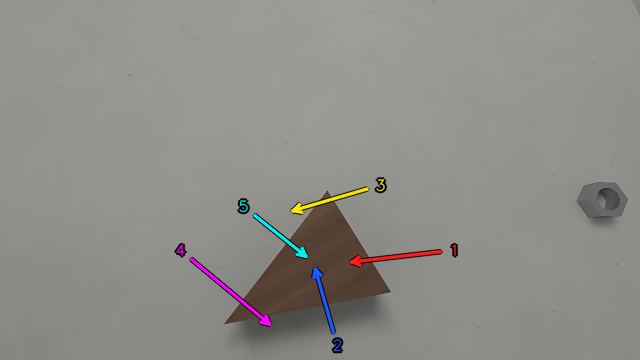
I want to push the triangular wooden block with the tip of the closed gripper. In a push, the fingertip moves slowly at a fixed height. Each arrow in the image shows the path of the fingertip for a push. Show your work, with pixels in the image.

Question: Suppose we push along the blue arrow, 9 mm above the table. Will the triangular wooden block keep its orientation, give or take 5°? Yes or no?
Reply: Center of mass: [315, 266]
Path: [333, 332] to [315, 269]
Looking along the push, its line passes 1 mm left of the center of mass.
That leaves almost no lever to turn it.
Answer: Yes
